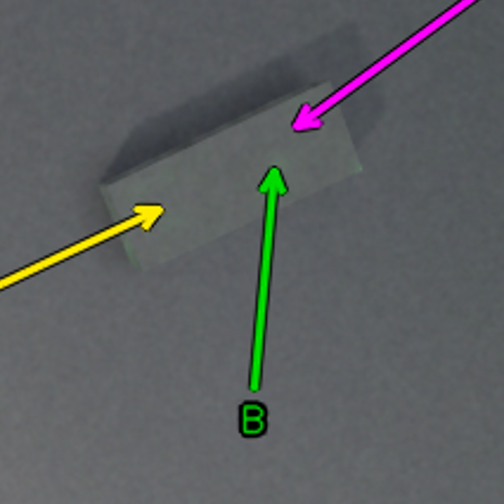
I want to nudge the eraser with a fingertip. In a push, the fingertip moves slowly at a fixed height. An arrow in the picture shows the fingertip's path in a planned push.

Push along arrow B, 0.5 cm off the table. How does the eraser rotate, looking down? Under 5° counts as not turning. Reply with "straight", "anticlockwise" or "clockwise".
anticlockwise
